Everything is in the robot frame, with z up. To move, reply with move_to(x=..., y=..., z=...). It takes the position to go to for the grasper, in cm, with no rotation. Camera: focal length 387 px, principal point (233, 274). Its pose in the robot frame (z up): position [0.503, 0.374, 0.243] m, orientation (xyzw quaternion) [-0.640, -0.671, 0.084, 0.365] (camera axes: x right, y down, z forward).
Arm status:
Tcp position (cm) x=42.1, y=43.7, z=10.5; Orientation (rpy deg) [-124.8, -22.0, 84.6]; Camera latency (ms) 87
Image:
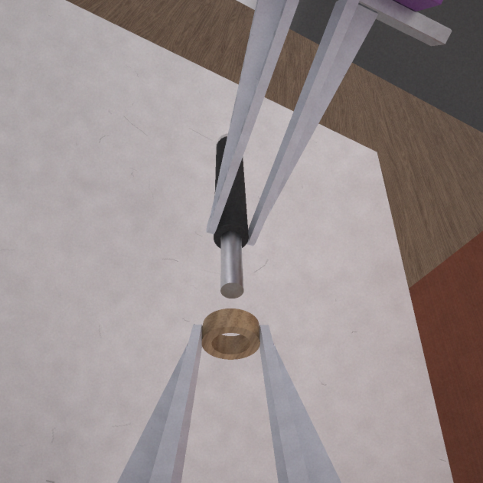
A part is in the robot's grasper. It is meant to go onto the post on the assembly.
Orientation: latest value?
[-124.8, -22.0, 84.6]
